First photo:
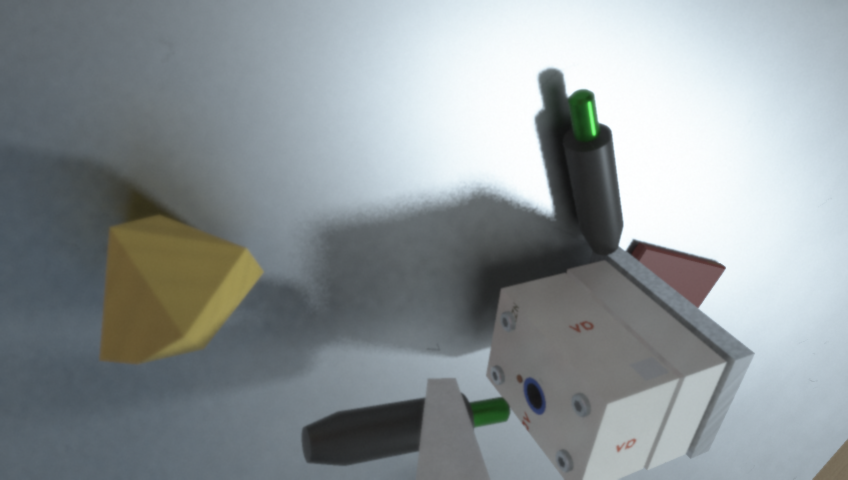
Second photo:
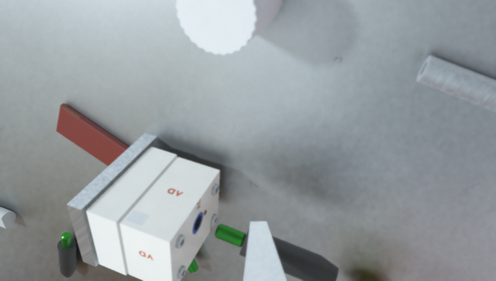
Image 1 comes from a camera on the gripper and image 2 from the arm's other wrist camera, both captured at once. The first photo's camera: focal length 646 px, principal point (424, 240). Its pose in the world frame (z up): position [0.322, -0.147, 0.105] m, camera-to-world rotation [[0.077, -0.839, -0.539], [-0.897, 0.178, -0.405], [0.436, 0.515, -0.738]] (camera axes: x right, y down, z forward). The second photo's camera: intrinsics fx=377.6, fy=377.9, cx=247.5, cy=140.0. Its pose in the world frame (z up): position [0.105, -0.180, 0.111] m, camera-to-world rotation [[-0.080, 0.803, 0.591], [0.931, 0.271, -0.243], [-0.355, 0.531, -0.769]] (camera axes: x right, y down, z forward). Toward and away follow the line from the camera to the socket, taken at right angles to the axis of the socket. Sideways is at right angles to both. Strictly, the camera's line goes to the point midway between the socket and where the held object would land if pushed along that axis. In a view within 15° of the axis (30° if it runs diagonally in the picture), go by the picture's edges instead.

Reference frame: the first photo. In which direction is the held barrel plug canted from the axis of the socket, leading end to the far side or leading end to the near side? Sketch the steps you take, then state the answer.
Leading end at (505, 408)
30 mm back along its center line: (379, 431)
If it were straight, that would be at (380, 450)
The difference has a component of 2.7 px to the near side
At about 1.38 px/mm, that's 2.7 / 1.38 = 2.0 mm
Its back end leans asin(2.0 / 30) = 4° that way, so its leading end points to the far side
Answer: Far side

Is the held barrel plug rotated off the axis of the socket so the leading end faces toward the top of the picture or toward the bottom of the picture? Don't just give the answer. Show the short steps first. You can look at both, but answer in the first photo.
Leading end at (505, 408)
30 mm back along its center line: (379, 431)
If it were straight, that would be at (380, 450)
The difference has a component of 18.5 px toward the top of the picture
At about 5.12 px/mm, that's 18.5 / 5.12 = 3.6 mm
Its back end leans asin(3.6 / 30) = 7° that way, so its leading end points toward the bottom of the picture
Answer: Down
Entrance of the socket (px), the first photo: (534, 396)
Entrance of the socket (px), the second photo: (197, 223)
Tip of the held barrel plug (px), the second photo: (216, 229)
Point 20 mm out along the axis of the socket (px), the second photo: (247, 241)
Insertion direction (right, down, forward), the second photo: [-0.93, -0.27, 0.24]
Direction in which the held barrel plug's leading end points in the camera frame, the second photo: [-0.93, -0.34, 0.12]
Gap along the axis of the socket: 7.9 mm
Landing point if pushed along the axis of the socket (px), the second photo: (197, 222)
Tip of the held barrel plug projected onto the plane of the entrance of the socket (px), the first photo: (535, 398)

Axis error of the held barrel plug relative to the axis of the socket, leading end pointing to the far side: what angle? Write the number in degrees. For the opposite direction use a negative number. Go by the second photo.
-8

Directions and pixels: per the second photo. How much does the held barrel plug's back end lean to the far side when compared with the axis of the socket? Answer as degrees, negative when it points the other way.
8
